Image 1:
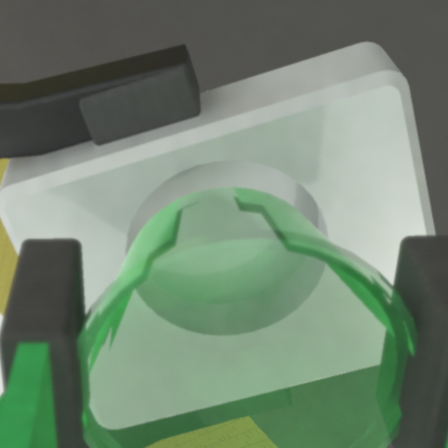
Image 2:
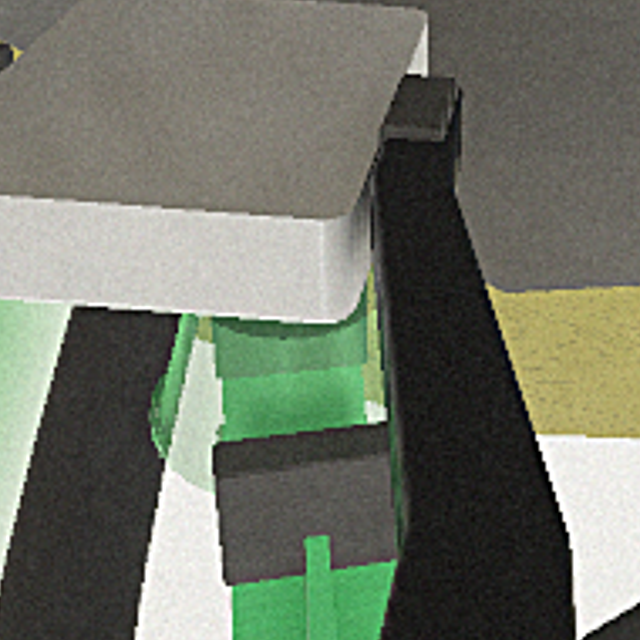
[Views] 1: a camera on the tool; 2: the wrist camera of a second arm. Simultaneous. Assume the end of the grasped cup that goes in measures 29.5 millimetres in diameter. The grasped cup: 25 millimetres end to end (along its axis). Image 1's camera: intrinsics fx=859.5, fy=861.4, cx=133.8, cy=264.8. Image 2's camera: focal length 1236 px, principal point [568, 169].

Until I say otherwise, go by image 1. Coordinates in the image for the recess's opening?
[226, 253]
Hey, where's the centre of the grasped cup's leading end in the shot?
[224, 275]
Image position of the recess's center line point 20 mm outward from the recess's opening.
[237, 322]
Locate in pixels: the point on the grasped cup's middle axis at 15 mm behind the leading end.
[235, 338]
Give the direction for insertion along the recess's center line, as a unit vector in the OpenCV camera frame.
[0.01, -0.52, 0.85]
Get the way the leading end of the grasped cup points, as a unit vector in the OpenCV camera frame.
[-0.01, -0.55, 0.84]
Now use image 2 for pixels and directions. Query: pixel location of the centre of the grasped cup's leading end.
[291, 280]
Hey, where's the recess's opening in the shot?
[245, 184]
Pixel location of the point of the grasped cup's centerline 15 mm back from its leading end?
[291, 358]
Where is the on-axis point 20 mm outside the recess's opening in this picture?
[253, 298]
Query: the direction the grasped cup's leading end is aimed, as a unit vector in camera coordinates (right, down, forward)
[0.10, -0.87, -0.49]
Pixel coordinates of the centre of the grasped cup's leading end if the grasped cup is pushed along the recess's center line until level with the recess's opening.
[286, 187]
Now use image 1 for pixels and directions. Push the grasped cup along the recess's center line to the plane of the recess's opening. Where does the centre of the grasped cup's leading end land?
[217, 223]
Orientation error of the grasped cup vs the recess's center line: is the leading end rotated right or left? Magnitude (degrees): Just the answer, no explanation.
1° left
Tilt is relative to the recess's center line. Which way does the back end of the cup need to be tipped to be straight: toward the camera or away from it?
The back end needs to be tipped toward the camera.
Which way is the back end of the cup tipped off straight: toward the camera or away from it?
The back end is tipped away from the camera.
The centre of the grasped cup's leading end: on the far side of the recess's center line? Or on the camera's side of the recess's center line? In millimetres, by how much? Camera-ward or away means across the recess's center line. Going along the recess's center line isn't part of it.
5.9 mm to the camera's side
